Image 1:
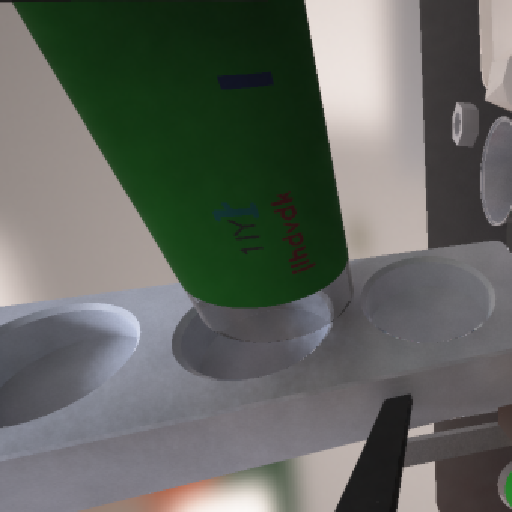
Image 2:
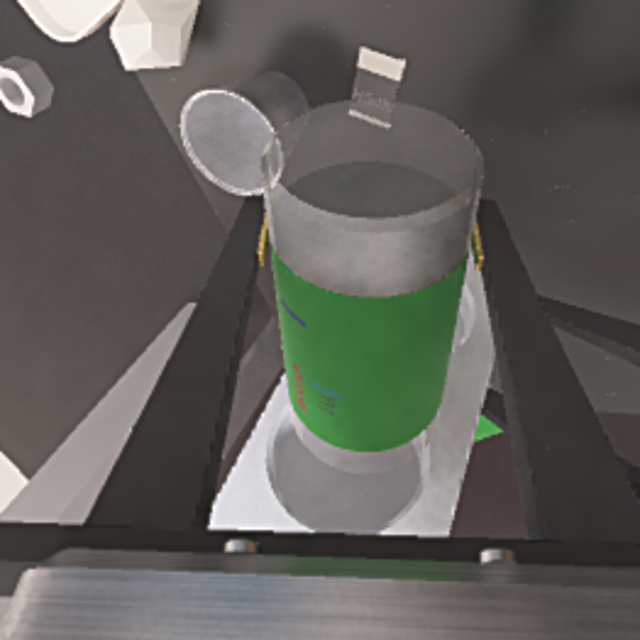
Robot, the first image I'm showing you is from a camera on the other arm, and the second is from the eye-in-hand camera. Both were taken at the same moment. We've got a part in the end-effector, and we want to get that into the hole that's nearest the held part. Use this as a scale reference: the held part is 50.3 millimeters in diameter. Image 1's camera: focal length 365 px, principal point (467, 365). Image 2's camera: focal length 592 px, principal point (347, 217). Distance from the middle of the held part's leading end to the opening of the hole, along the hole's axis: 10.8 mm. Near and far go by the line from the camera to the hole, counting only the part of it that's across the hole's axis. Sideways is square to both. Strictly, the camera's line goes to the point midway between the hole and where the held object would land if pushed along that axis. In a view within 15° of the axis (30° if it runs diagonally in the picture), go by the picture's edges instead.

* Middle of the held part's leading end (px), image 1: (282, 296)
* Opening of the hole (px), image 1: (257, 322)
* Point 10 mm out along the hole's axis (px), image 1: (246, 301)
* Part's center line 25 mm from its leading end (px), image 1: (258, 231)
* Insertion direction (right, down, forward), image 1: [-0.05, 0.64, 0.76]
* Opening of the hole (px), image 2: (347, 449)
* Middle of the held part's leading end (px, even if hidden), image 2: (364, 404)
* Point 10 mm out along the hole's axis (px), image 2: (347, 435)
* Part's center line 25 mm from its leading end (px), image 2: (365, 360)
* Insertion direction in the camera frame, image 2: [0.01, 0.72, 0.69]
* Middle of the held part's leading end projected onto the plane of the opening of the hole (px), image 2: (364, 419)
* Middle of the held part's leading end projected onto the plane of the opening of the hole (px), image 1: (291, 319)
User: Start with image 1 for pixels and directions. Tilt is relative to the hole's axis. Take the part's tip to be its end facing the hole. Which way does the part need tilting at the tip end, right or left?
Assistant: Right
